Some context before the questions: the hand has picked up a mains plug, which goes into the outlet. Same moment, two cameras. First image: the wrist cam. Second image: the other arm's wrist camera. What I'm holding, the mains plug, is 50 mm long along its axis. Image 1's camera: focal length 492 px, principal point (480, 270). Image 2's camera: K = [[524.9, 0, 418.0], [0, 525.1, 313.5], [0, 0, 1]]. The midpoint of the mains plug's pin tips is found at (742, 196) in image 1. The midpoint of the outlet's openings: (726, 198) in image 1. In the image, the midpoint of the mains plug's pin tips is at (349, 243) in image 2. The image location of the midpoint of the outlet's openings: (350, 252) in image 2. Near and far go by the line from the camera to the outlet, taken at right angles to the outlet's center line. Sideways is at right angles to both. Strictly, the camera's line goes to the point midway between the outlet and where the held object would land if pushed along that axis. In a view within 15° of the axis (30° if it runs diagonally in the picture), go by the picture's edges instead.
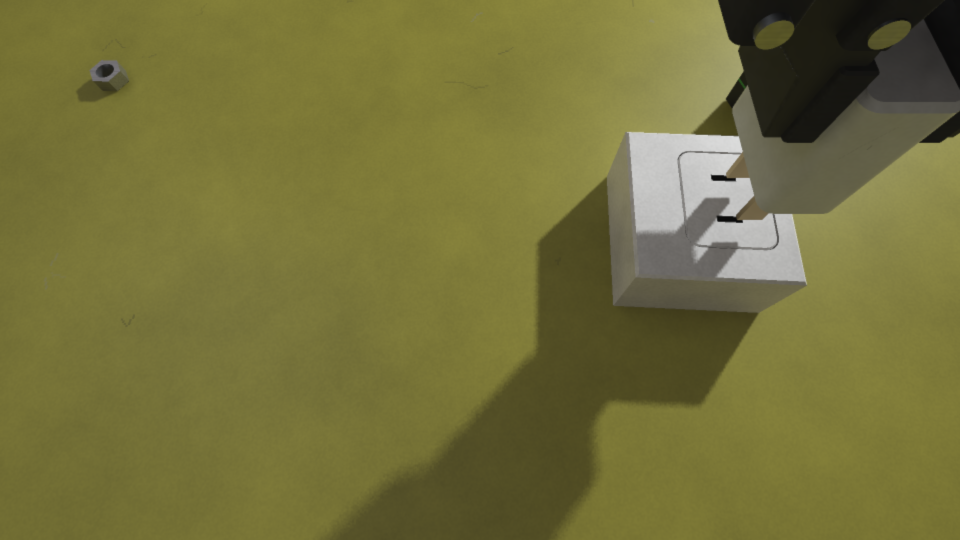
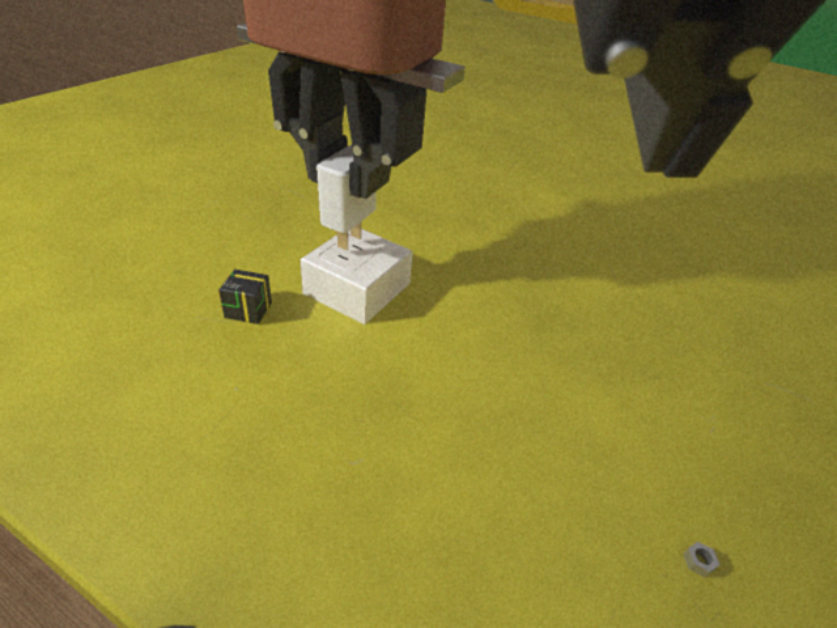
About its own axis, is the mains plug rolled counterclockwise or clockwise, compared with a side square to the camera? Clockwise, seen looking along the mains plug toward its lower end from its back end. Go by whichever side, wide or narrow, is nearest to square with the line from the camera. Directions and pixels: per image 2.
Clockwise
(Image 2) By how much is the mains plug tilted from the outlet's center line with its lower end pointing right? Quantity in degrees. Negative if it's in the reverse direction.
1
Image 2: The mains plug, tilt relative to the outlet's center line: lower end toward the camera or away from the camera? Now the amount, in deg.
Away, 1°
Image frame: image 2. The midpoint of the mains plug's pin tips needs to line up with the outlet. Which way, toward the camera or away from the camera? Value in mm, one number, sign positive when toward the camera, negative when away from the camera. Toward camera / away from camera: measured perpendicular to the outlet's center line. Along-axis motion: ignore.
3
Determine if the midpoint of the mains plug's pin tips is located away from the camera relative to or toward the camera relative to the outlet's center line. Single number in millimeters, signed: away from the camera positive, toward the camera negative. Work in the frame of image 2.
3
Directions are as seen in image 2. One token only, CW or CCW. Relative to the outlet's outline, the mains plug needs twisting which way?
CW
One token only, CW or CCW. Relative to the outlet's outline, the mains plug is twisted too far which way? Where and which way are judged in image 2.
CCW
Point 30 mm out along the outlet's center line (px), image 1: (790, 126)
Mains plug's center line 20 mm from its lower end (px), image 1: (786, 148)
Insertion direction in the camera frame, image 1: [0.01, 0.38, 0.93]
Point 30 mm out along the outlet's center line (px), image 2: (350, 203)
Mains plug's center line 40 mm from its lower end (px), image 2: (348, 176)
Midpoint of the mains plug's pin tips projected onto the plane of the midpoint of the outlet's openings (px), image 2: (349, 249)
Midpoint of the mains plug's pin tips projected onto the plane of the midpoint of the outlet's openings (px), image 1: (735, 205)
